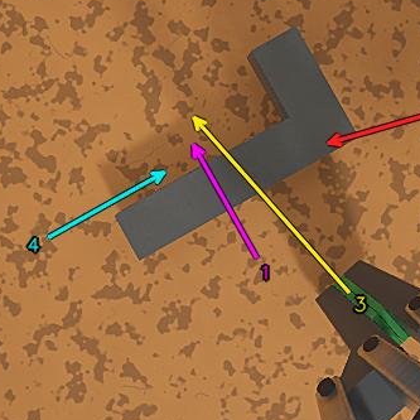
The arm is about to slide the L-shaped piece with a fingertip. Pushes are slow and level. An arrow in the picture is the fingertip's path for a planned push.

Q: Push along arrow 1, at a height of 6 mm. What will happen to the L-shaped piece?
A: It slides, and turns clockwise by about 30° (seen from above).
